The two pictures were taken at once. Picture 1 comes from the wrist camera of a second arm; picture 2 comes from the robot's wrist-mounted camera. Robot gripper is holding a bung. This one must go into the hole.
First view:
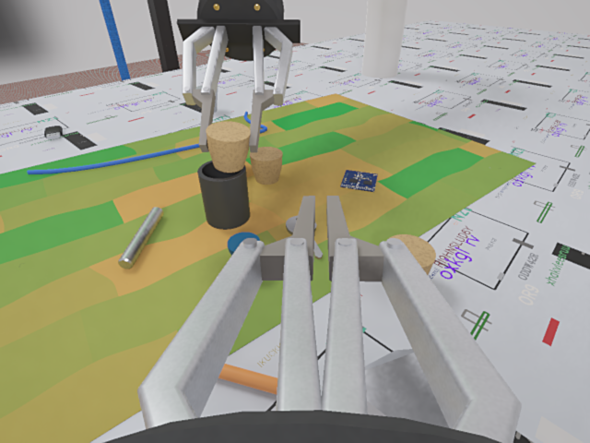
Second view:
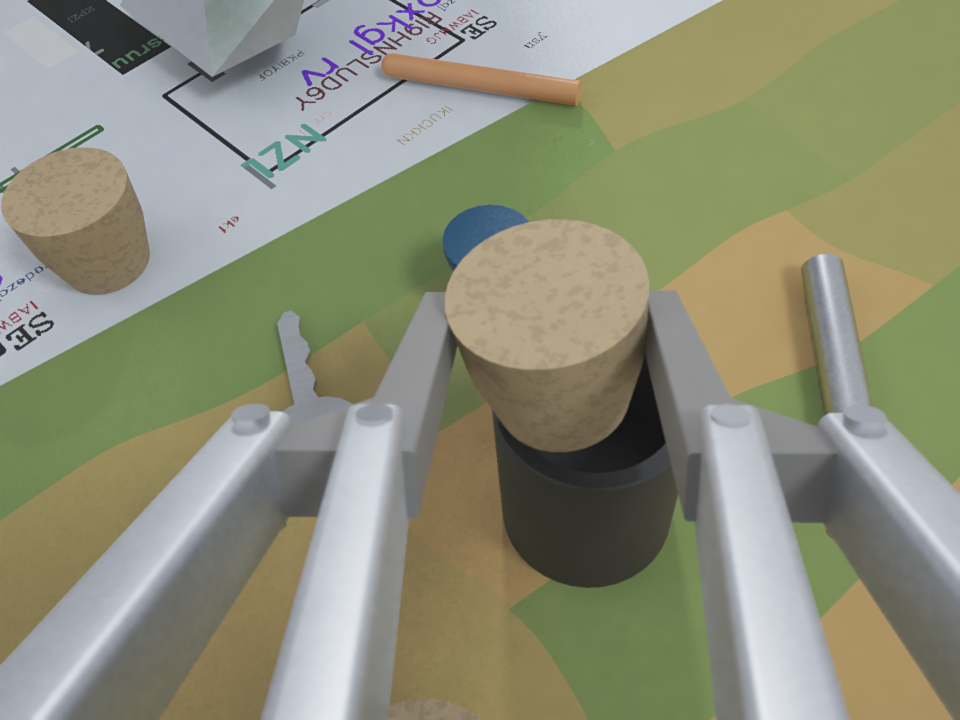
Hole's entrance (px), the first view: [221, 168]
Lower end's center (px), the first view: [229, 164]
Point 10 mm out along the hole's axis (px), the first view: [220, 157]
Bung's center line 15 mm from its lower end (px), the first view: [228, 147]
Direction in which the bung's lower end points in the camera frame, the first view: [-0.11, 0.75, 0.65]
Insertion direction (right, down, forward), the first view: [0.00, 0.80, 0.60]
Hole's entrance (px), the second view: [593, 397]
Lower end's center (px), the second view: [562, 396]
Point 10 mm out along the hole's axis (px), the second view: [596, 366]
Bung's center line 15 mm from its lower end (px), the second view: [554, 343]
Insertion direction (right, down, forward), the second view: [0.06, 0.57, 0.82]
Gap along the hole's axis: 3.3 mm
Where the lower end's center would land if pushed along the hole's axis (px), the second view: [562, 406]
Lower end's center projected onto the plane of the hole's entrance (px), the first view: [229, 167]

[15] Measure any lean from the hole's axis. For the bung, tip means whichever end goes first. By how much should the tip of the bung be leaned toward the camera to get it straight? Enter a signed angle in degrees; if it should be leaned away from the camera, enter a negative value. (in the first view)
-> 6°

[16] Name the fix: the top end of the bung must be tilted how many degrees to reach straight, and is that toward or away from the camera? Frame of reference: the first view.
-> 6 degrees away from the camera

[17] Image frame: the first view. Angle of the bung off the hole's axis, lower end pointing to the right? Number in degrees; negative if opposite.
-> -5

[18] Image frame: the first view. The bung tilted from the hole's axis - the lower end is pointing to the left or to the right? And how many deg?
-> Left, 5°

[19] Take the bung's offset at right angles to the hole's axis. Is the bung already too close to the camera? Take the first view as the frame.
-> No

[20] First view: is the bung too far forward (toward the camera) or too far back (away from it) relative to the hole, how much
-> too far back, 0.6 mm

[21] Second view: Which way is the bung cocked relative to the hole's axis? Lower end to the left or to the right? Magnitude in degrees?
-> Right, 6°

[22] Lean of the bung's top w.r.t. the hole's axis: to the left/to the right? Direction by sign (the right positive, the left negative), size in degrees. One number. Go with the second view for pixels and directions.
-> -6
